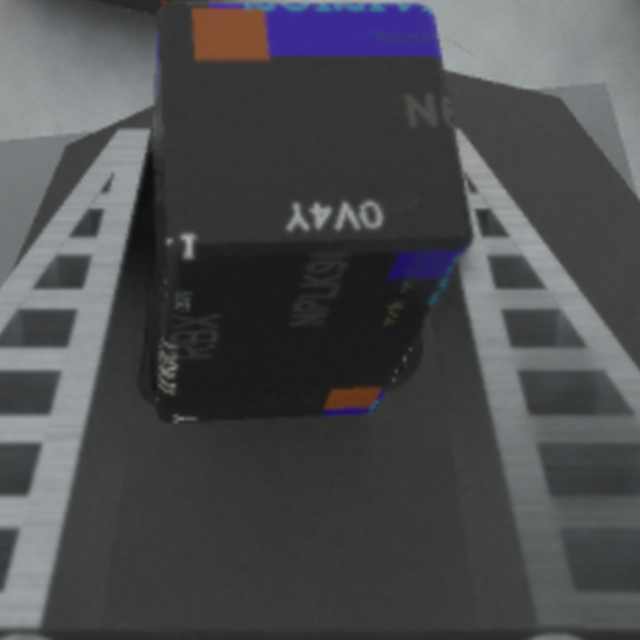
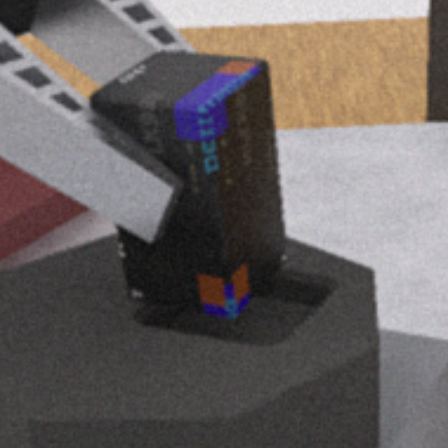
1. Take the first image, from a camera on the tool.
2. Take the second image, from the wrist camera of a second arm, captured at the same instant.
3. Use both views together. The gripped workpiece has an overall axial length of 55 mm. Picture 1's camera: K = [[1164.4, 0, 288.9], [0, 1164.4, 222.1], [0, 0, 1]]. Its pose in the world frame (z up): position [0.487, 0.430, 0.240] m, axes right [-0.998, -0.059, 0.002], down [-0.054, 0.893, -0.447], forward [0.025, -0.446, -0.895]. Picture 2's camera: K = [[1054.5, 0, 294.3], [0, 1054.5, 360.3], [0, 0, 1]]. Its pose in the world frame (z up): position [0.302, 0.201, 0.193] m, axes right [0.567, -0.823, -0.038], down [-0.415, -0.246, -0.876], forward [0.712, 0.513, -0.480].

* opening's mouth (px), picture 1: [268, 268]
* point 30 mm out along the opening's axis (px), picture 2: [230, 188]
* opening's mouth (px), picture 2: [238, 299]
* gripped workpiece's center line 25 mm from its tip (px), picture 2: [197, 193]
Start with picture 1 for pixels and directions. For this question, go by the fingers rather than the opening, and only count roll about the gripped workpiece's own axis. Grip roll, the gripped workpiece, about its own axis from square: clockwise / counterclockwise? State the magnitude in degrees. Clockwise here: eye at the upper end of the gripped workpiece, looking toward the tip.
5.1° counterclockwise
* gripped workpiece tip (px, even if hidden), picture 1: [260, 317]
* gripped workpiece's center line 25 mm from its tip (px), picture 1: [279, 241]
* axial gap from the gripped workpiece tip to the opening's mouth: 3 mm
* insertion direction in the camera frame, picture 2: [0.04, 0.88, 0.48]
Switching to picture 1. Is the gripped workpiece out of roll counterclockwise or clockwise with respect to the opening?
clockwise
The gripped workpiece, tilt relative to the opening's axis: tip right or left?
left
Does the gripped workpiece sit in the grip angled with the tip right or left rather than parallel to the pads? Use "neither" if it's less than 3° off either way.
left
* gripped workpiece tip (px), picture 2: [210, 279]
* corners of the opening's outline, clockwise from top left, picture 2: [132, 319], [208, 260], [338, 280], [274, 345]
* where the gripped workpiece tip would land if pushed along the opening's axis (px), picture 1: [260, 325]
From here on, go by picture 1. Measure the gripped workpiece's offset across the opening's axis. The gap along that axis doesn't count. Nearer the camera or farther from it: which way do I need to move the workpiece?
Farther from it.
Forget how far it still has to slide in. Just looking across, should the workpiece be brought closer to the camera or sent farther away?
farther away
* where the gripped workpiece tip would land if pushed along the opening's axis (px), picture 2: [211, 290]
